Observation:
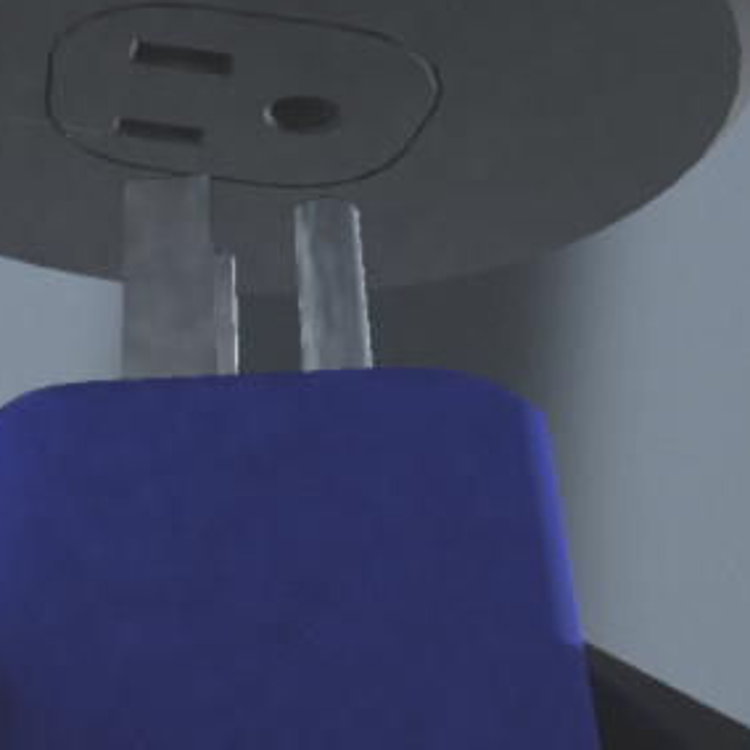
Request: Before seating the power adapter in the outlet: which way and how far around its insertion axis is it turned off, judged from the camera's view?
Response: counterclockwise 18.0°
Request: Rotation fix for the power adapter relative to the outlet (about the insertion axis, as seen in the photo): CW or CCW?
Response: CW
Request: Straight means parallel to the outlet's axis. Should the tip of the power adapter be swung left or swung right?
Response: It should be swung right.
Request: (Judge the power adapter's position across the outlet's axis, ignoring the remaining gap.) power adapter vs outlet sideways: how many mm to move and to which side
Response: 1.7 mm, left
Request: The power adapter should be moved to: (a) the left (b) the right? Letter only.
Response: a
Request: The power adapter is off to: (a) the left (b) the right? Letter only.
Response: b
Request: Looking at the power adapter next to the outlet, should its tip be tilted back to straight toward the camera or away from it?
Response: Its tip should be tilted back toward the camera.
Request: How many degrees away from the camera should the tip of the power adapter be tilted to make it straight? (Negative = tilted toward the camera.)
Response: -4.7°
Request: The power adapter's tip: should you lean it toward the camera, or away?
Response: toward
